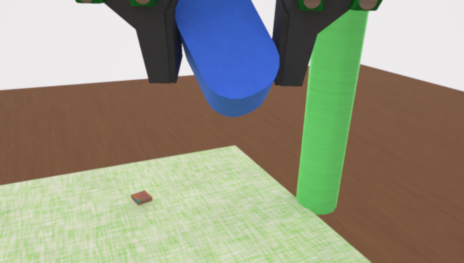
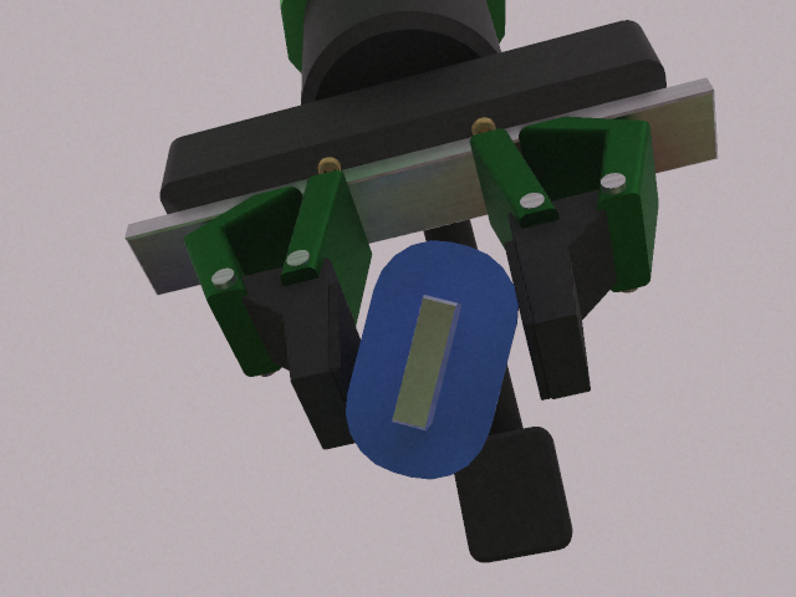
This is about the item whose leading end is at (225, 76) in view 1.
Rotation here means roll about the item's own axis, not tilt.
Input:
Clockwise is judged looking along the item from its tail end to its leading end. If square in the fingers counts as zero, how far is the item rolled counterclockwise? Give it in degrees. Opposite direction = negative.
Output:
27
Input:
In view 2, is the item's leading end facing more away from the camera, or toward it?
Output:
Toward
